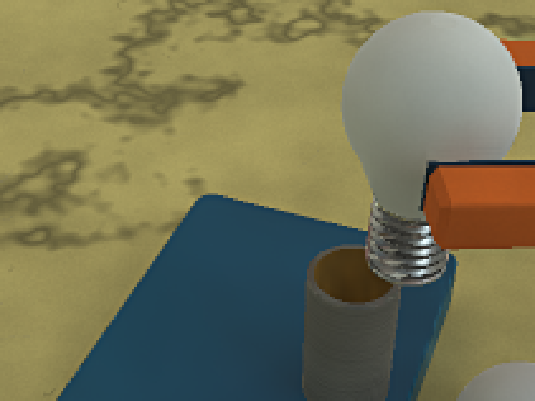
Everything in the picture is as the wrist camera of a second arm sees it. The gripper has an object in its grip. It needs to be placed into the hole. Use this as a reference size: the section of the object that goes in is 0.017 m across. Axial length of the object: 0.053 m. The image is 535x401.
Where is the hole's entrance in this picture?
(354,274)
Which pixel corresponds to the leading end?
(405,260)
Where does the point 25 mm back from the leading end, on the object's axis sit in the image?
(422,158)
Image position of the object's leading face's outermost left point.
(367,255)
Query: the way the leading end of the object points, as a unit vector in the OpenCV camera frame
[-0.07, 0.77, 0.64]
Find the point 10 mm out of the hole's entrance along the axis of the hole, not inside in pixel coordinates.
(357,239)
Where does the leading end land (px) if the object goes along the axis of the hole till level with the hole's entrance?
(400,302)
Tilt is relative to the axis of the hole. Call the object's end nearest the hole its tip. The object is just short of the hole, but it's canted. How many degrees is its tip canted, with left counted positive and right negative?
+2°
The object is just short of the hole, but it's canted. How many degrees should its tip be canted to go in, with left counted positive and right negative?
-2°
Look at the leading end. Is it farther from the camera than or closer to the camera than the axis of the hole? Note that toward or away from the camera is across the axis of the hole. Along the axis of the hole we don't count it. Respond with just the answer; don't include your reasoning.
closer
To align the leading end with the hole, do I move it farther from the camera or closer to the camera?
farther
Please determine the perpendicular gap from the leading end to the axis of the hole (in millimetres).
12.5
